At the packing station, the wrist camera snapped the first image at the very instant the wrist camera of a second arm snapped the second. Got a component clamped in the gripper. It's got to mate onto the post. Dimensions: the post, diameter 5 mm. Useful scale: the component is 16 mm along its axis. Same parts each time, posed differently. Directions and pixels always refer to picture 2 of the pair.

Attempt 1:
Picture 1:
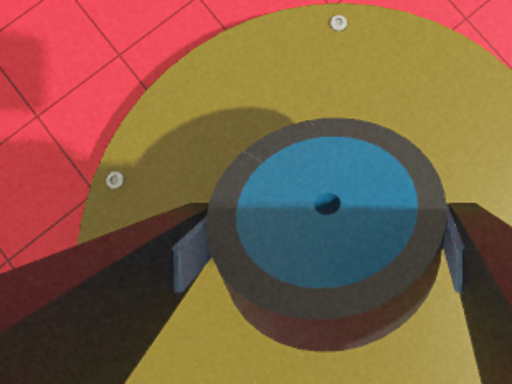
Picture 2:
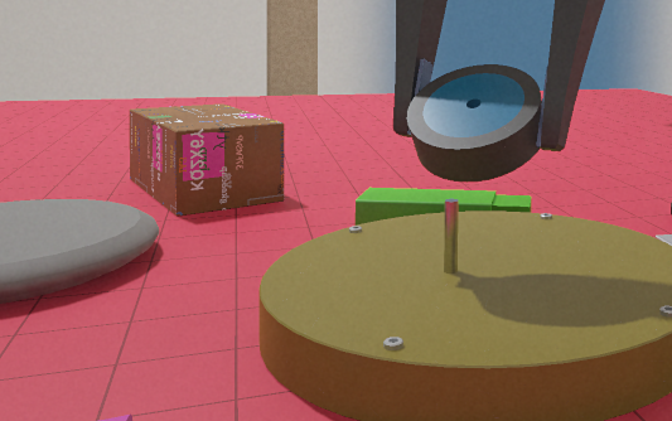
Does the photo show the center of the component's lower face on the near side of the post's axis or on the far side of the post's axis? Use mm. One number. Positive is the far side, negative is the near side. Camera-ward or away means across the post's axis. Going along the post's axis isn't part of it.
3.9
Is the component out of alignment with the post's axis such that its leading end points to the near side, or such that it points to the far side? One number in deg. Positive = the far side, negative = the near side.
30
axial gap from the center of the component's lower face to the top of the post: 22.4 mm

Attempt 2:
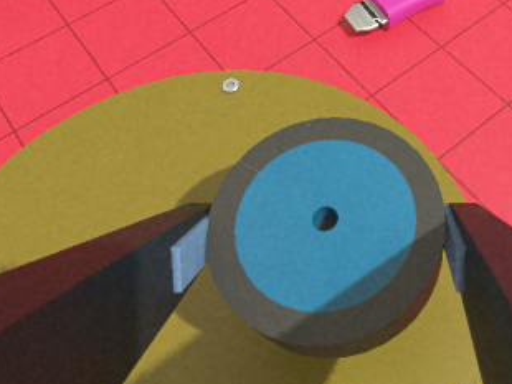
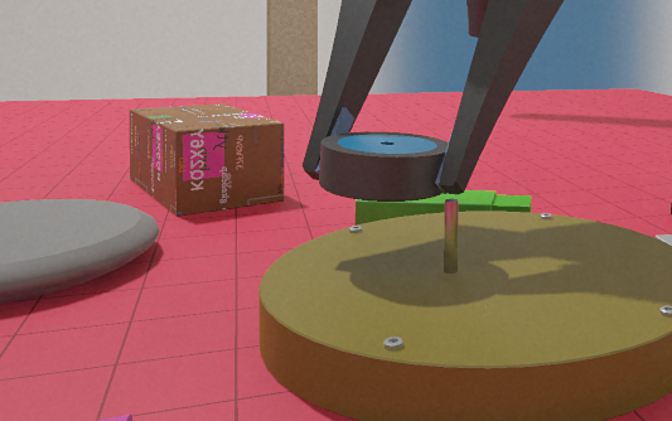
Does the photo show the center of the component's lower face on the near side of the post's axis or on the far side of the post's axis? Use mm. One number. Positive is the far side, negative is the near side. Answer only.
14.3
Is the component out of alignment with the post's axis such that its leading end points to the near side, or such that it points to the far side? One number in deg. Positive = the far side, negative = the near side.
1
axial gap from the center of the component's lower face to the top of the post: 2.8 mm

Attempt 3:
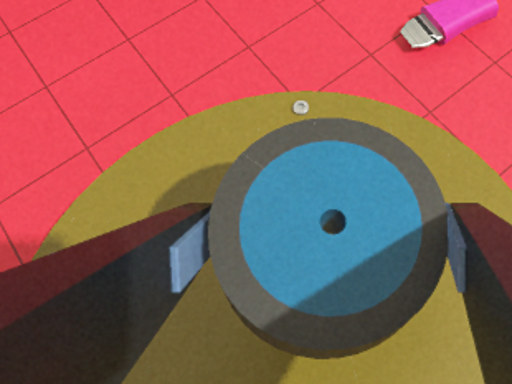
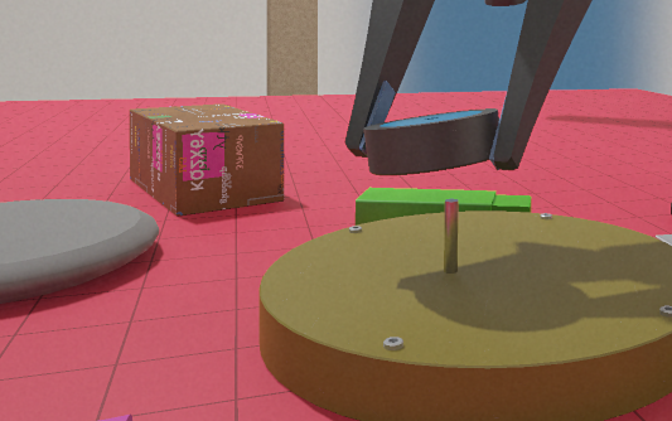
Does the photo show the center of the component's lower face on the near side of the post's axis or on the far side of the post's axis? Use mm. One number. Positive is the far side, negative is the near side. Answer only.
-1.1
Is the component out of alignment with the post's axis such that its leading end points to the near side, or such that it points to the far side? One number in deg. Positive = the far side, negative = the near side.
-4
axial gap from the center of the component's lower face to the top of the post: 14.2 mm
